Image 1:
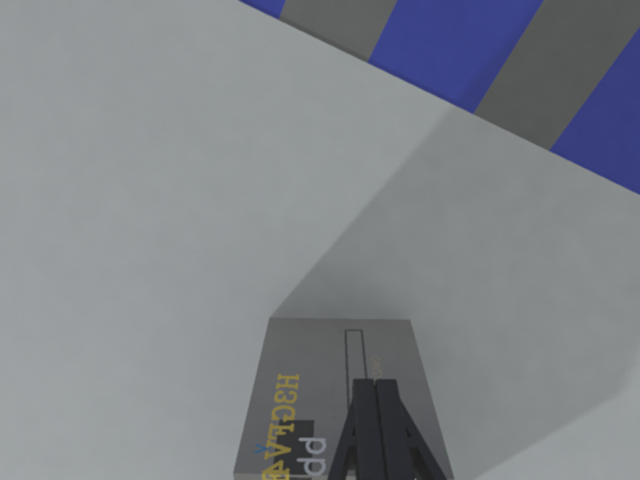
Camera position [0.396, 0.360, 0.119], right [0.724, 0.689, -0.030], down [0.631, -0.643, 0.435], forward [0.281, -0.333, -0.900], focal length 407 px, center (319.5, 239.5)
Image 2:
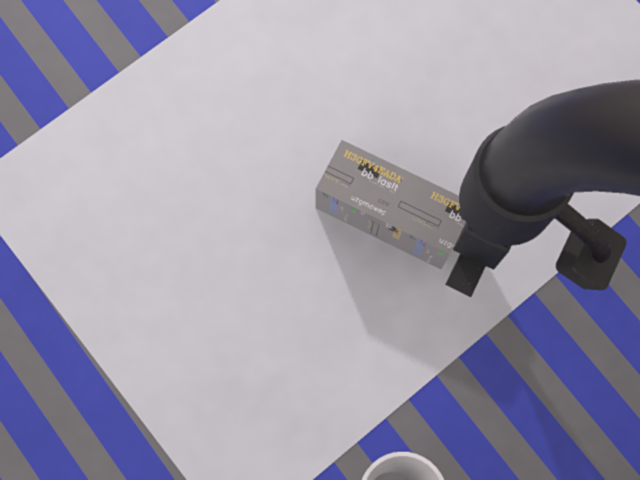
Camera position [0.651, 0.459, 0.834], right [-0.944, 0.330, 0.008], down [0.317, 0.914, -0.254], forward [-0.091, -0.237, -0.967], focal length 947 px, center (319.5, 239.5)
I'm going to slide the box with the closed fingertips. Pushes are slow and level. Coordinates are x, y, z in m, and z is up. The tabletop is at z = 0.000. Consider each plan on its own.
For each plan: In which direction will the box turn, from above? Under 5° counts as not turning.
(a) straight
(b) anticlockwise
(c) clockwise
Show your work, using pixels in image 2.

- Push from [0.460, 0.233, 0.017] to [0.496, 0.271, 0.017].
Center of mass: [392, 205]
Path: [428, 175] to [406, 225]
Looking along the push, its line passes 0.018 m left of the center of mass.
Pushing on the left turns it clockwise.
Answer: c

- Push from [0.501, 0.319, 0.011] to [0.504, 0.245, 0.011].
Center of mass: [392, 205]
Path: [418, 278] to [387, 203]
The line of the push goes through the center of mass.
The fingertip meets that side 48° from head-on, so it slides along it, and the force ends up right of the center of mass.
That turns it counterclockwise.
Answer: b

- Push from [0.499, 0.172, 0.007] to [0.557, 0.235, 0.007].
Center of mass: [392, 205]
Path: [364, 132] to [328, 213]
Looking along the push, its line passes 0.051 m right of the center of mass.
Pushing on the right turns it counterclockwise.
Answer: b
